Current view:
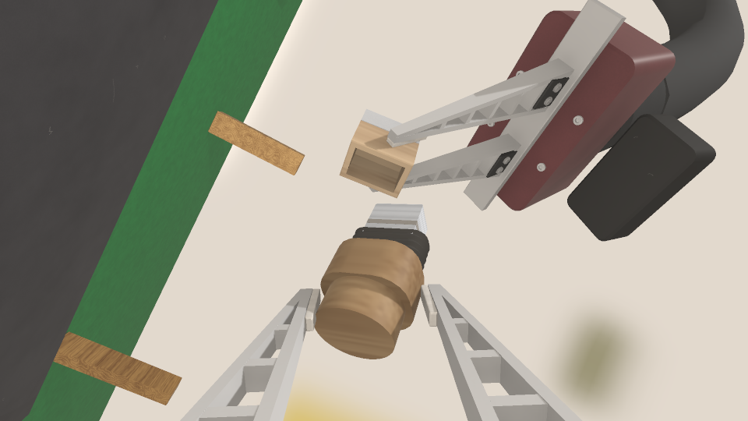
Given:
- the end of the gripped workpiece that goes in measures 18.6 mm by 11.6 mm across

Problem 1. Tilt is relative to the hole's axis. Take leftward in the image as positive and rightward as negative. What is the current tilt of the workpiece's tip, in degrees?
-5.5°
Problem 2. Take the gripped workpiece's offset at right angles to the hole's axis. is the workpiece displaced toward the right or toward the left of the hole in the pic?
toward the right
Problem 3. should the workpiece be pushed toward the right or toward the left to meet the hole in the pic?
toward the left
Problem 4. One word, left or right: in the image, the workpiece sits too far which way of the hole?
right
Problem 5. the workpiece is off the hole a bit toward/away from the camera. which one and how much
away, 4 mm
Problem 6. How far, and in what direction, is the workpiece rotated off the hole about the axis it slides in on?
31.6 degrees counterclockwise
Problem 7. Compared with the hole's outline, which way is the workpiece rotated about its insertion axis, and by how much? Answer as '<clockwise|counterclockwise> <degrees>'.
counterclockwise 31.6
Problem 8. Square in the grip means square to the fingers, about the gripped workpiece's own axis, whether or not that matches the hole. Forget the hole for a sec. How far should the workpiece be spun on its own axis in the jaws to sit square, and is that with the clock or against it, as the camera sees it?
12.5 degrees with the clock
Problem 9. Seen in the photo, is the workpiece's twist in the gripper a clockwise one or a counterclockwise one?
It's a counterclockwise twist.
